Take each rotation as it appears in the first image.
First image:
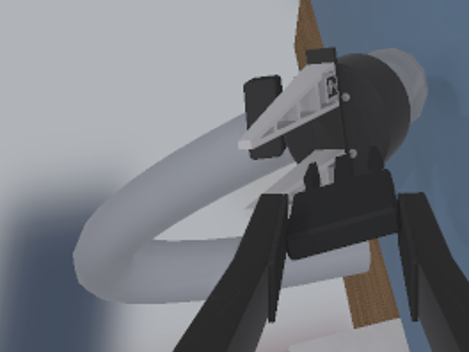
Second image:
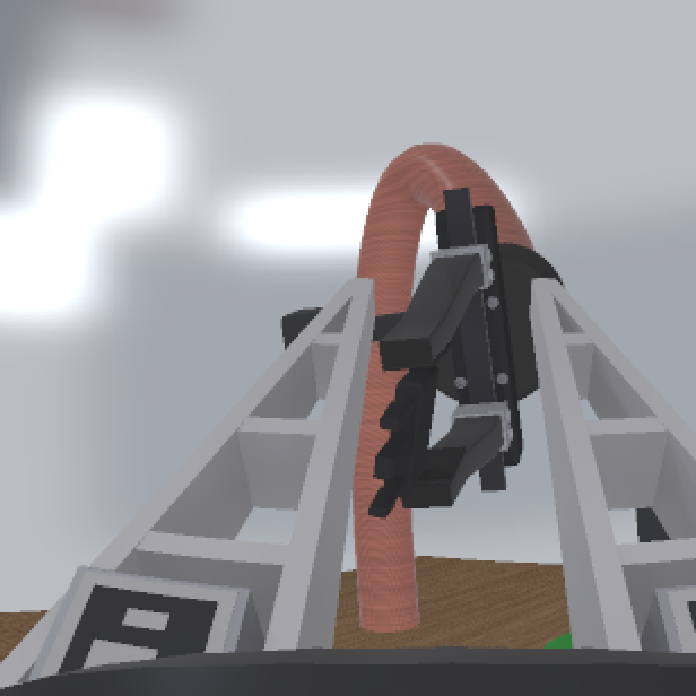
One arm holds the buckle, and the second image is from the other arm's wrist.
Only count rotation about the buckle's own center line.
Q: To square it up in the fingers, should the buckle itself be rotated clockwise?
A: yes
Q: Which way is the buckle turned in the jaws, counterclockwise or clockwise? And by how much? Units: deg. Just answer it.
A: 15° counterclockwise
